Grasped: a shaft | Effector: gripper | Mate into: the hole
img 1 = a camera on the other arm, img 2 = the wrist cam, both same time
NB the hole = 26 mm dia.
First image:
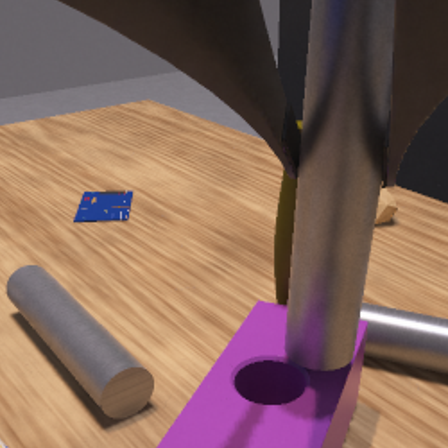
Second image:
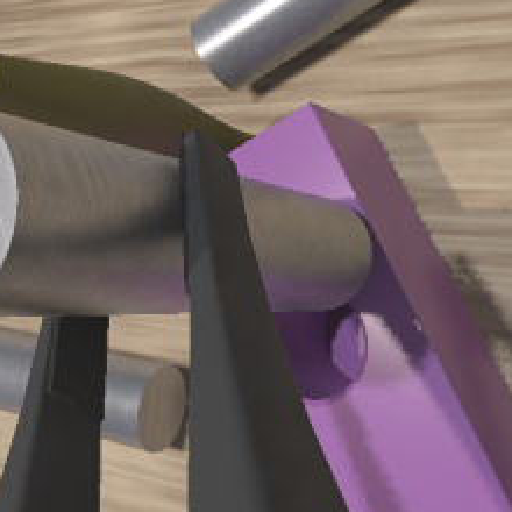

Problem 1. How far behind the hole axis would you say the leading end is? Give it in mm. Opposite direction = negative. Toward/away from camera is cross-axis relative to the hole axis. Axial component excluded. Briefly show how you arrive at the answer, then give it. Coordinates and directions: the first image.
The first image: leading end at (318, 349), hole at (270, 379)
The second image: leading end at (317, 253), hole at (308, 342)
Let g be the gap along the axis, d the offset away from the first image's camera, and s the offset to the right in the first image
s ≈ 16.9 mm
In the first image it looks 11.6 mm out along the axis: 0.78 g + 0.62 d - 0.03 s = 11.6
In the second image it looks -19.3 mm across the axis (down is positive): -0.85 d - 0.53 s = -19.3
Solving: g = 5.8 mm, d = 12.2 mm
Answer: 12.2
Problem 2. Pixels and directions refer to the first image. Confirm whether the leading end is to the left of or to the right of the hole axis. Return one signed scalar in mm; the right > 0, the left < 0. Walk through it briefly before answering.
Leading end at (318, 349), hole at (270, 379)
Gap along the axis ≈ 5.8 mm
Pushed straight in, it lands at (317, 361)
Its miss has a component of 46.4 px to the right
Scale that way ≈ 2.75 px/mm
Offset = 46.4 / 2.75 = 16.9 mm
Answer: 16.9
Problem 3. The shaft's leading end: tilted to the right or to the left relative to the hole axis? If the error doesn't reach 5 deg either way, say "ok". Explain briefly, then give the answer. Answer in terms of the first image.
Leading end at (318, 349)
50 mm back along its center line: (334, 222)
If it were straight, that would be at (330, 222)
The difference has a component of 3.6 px to the right
At about 3.16 px/mm, that's 3.6 / 3.16 = 1.1 mm
Its back end leans asin(1.1 / 50) = 1° that way, so its leading end points to the left
Answer: ok
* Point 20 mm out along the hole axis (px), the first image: (271, 332)
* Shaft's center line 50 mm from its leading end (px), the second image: (207, 240)
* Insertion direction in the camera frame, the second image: [0.56, 0.12, 0.82]
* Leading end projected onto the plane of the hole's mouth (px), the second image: (327, 254)
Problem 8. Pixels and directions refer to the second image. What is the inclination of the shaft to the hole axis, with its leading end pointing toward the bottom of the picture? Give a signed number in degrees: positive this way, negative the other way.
1
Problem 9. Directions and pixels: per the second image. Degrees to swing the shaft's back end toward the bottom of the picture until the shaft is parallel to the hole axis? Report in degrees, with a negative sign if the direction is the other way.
1
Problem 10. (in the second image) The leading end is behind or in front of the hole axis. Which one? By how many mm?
In front, 5.6 mm
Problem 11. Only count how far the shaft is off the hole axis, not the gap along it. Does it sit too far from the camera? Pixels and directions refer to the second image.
No.
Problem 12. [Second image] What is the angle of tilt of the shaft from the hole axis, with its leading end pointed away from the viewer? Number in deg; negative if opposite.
1
